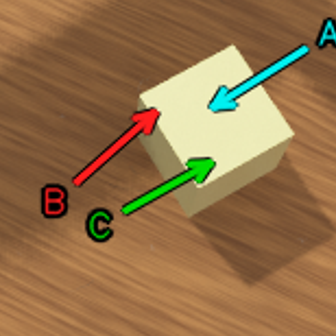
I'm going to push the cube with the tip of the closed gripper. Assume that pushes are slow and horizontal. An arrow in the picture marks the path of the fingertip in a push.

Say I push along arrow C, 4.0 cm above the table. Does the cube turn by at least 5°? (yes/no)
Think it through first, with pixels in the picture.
The push goes from (125, 210) to (209, 163).
In the picture, it goes mostly right.
The center of mass is at (210, 133). Projected to the push's height, it's at (214, 119).
The push's line passes below the center of mass.
Pushing right, below the center of mass, turns it counterclockwise.
Answer: yes
